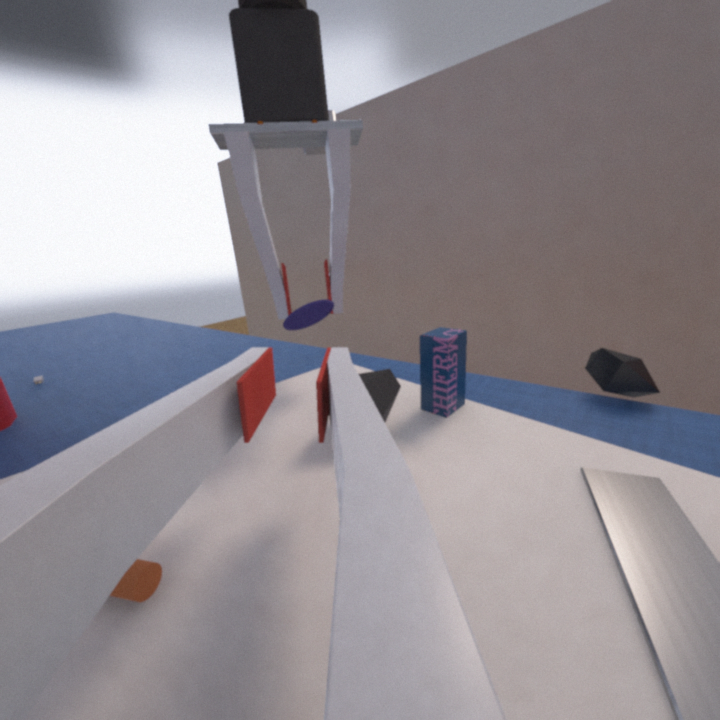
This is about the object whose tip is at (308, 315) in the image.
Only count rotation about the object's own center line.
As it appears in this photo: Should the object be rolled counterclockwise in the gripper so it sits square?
No

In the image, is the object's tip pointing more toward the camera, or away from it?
Toward
